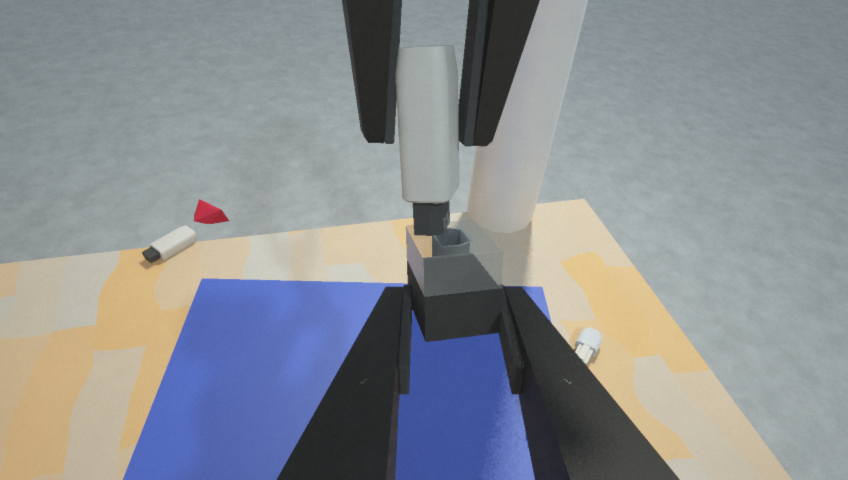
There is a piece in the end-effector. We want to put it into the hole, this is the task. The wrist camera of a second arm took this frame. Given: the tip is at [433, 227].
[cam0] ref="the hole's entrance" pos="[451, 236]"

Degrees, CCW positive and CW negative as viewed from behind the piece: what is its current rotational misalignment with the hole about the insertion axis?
-25°

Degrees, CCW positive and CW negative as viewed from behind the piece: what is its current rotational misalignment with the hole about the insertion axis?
-25°

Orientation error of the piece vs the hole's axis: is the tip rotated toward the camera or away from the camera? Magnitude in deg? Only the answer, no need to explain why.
0°

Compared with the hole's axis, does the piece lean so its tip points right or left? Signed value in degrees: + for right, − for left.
1

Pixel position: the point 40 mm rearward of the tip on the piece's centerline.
[427, 69]

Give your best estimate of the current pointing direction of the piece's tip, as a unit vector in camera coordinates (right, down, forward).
[0.04, 0.93, 0.36]

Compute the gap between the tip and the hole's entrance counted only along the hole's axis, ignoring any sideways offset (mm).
2.9 mm
